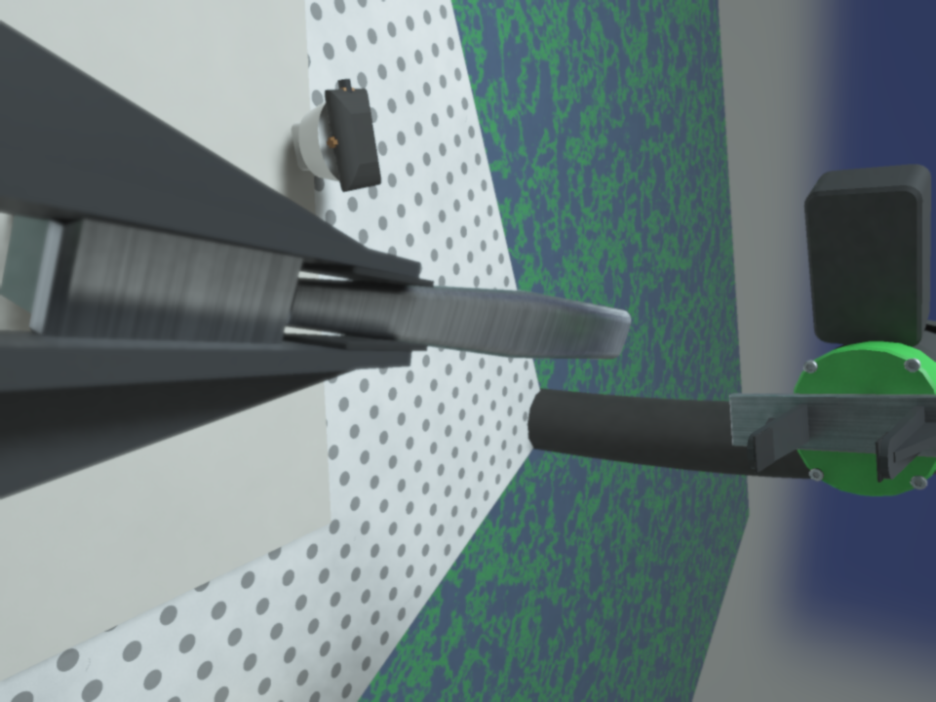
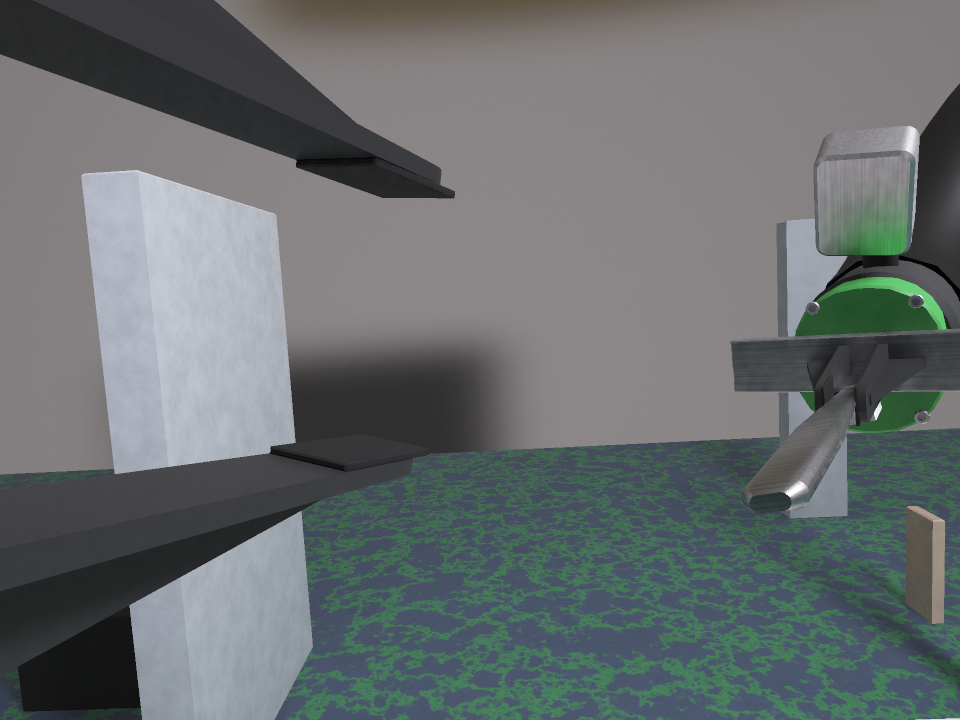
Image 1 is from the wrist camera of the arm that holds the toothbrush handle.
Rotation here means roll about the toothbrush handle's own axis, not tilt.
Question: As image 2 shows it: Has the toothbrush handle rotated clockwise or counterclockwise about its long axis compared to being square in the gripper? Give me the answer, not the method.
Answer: Counterclockwise
